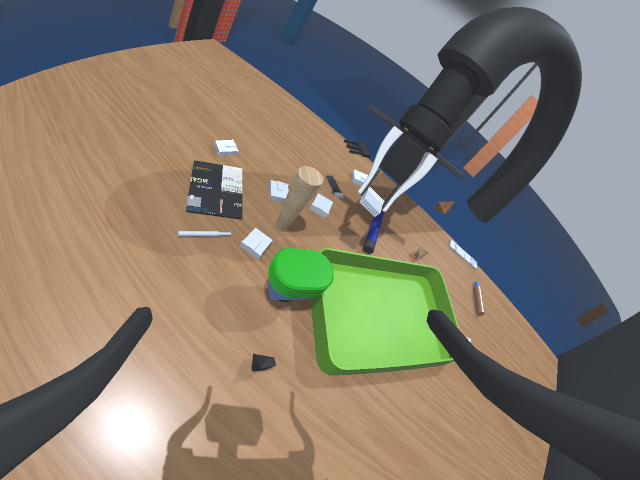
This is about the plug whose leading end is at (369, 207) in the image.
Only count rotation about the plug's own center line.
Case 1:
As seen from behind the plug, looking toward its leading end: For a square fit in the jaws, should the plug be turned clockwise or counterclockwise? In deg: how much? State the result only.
clockwise, 11°
